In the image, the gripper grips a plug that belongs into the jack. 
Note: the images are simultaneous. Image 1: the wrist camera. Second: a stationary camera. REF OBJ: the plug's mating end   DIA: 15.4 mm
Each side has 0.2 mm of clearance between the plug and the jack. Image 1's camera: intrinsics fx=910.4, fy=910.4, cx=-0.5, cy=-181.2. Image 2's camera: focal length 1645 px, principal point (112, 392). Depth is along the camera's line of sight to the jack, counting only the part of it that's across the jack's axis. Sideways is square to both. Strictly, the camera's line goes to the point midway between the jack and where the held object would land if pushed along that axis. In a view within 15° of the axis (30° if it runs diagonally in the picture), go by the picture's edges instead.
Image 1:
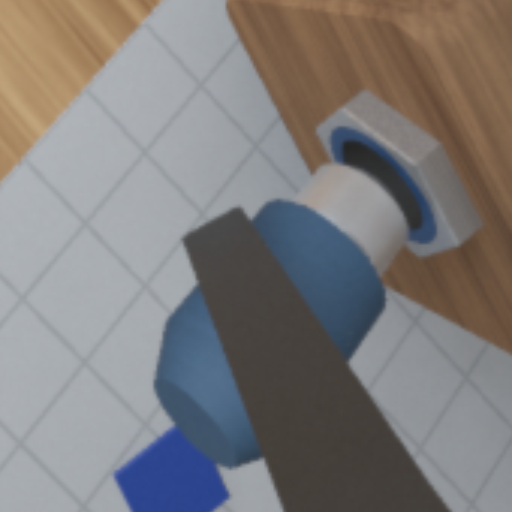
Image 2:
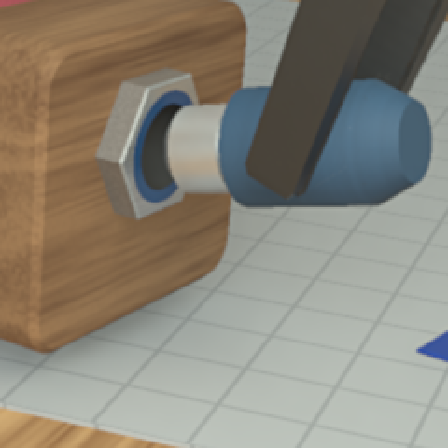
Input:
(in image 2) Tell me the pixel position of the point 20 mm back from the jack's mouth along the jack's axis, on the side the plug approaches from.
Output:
(262, 172)
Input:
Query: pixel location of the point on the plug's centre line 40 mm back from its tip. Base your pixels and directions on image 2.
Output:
(388, 142)
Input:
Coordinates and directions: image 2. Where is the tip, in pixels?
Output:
(180, 150)
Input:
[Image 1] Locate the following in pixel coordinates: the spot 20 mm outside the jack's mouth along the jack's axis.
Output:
(287, 260)
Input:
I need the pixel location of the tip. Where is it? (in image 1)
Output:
(367, 195)
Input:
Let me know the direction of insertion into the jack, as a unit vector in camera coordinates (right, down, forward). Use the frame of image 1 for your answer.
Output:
[0.84, -0.46, 0.30]
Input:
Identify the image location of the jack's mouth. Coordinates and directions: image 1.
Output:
(380, 184)
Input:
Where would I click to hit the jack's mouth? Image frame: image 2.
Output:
(165, 147)
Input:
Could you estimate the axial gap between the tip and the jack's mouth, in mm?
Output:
3 mm
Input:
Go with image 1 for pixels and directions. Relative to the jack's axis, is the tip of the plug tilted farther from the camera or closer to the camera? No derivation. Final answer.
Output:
farther
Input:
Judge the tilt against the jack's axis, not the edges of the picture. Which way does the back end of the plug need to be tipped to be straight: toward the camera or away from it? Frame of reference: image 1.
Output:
The back end needs to be tipped away from the camera.
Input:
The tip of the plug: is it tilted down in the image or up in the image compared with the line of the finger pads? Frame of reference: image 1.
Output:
up
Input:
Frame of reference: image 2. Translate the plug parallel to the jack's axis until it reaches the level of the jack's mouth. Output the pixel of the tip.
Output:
(166, 146)
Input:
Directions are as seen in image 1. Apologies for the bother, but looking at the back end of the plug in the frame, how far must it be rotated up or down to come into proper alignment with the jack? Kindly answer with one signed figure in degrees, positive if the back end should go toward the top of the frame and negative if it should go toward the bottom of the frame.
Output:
+10°
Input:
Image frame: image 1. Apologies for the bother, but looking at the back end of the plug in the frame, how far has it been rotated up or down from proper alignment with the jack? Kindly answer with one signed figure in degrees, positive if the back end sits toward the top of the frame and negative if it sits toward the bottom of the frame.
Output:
-10°
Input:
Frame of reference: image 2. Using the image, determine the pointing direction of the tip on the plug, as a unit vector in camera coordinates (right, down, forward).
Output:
[-0.83, -0.05, 0.56]
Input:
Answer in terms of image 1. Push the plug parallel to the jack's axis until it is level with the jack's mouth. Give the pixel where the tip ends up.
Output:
(381, 184)
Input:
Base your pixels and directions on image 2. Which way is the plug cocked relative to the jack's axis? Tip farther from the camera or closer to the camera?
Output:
farther
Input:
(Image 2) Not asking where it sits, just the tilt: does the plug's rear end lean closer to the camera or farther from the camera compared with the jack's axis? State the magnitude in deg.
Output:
closer, 2°
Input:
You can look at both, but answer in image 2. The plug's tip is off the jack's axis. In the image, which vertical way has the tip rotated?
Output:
Down
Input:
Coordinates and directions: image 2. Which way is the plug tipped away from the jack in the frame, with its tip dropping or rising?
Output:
dropping
